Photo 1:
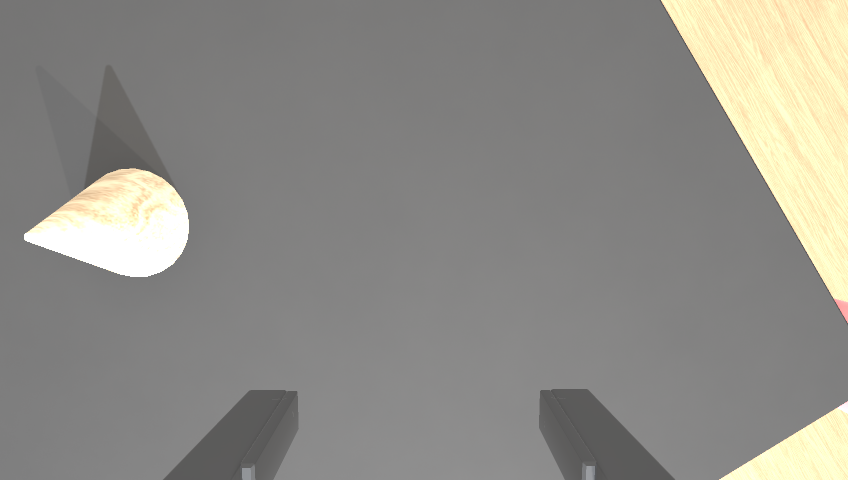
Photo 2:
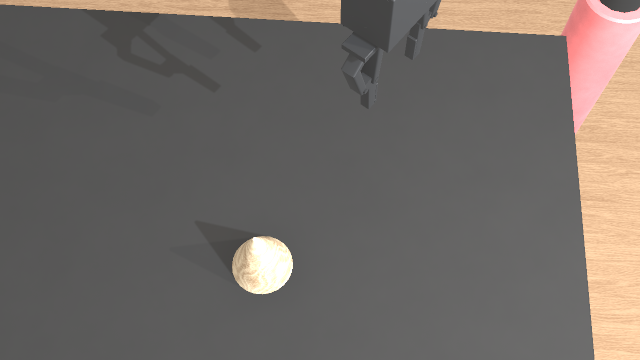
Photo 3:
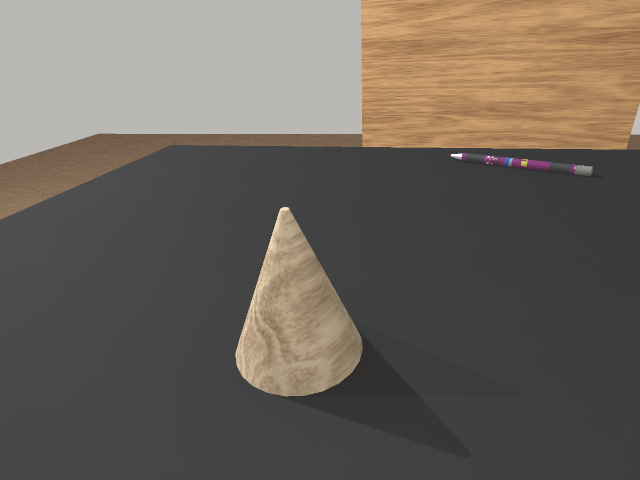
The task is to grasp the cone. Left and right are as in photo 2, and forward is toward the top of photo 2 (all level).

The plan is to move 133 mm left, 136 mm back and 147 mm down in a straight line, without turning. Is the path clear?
No.
